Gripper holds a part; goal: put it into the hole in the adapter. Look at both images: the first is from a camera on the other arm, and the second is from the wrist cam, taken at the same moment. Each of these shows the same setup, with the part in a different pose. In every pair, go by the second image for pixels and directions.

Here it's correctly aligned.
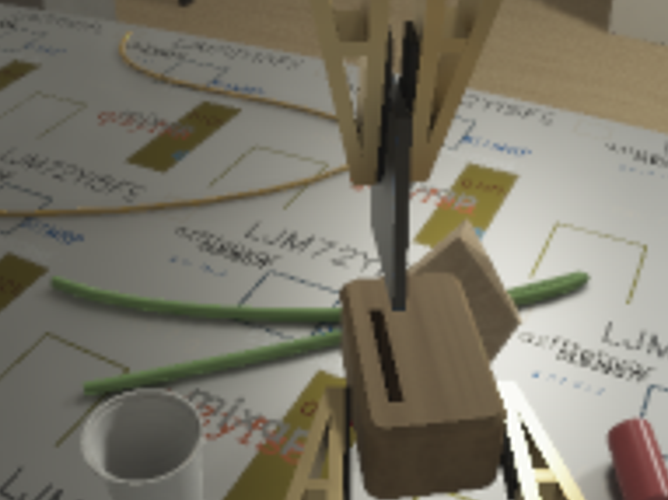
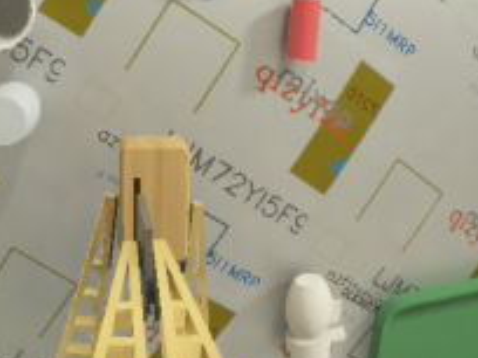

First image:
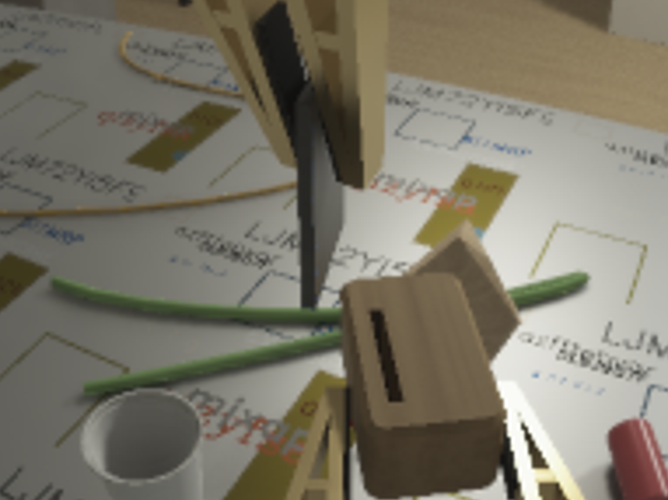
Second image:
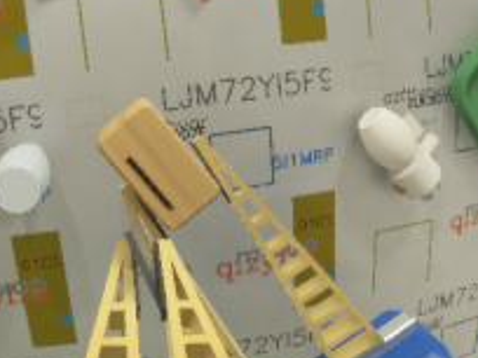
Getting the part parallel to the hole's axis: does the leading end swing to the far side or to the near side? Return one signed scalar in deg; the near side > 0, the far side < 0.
1

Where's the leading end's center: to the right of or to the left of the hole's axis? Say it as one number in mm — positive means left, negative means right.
7.7

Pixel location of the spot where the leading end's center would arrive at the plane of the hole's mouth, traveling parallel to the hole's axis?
(133,211)

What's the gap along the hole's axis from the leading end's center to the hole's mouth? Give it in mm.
22.7 mm

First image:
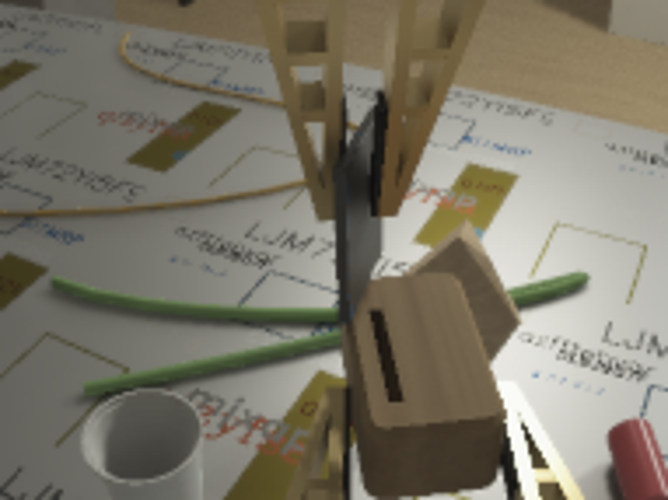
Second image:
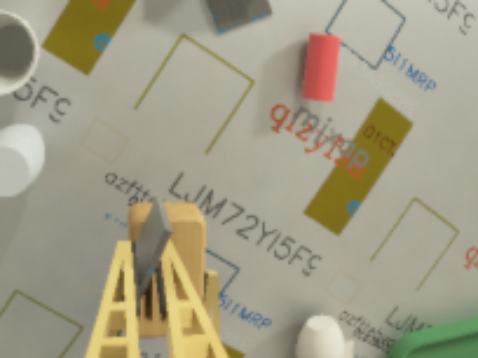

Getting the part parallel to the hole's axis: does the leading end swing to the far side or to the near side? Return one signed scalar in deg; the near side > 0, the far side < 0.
1

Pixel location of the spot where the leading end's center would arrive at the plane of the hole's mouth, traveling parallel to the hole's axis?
(143,231)

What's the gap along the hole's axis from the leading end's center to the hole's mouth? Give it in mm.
0.6 mm
